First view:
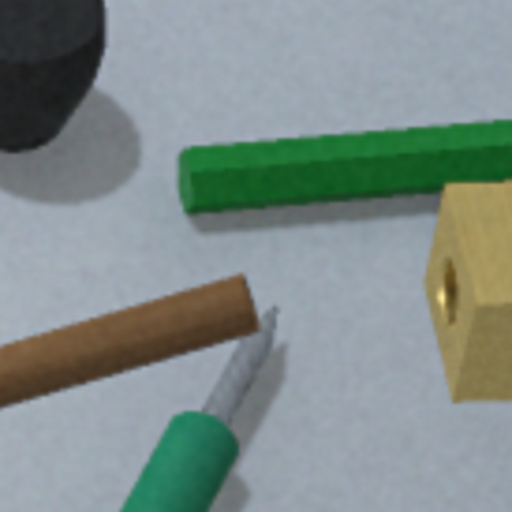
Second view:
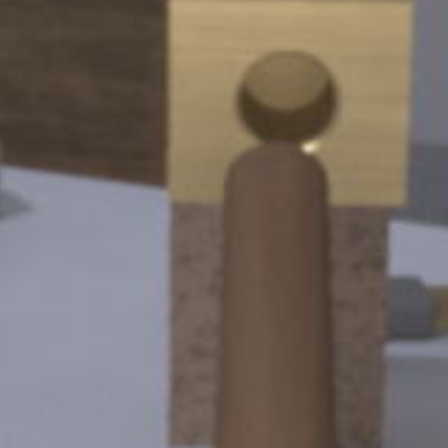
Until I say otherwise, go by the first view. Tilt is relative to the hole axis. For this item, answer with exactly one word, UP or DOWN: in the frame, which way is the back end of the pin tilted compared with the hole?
DOWN
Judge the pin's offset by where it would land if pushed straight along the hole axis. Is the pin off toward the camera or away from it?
away
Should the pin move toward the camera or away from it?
toward
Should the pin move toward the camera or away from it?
toward
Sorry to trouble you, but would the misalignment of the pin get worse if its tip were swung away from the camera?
No
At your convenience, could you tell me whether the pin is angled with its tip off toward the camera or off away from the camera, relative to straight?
Toward
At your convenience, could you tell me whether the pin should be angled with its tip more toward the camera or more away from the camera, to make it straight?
Away
